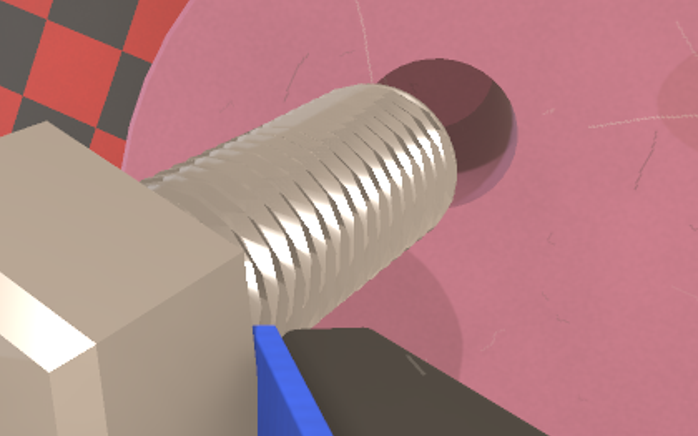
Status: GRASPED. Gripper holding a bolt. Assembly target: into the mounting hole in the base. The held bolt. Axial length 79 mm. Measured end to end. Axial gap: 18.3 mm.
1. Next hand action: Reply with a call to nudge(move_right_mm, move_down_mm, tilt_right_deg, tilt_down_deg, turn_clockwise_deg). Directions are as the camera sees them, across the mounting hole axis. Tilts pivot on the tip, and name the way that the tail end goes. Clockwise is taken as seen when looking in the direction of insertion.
nudge(7.0, 1.0, 21, 0, 0)

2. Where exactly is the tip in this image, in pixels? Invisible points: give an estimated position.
(377, 163)

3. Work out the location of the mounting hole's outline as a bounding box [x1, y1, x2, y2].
[355, 58, 517, 208]

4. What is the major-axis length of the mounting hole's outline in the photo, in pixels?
162 px

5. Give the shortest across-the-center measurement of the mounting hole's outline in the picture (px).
149 px

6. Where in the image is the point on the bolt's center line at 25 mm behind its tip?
(280, 223)

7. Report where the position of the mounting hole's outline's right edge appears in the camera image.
(517, 140)

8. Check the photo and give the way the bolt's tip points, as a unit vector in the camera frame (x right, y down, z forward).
[0.58, -0.20, 0.79]

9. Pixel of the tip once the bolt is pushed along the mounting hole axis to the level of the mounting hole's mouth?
(380, 123)

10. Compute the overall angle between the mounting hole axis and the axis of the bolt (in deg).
21°
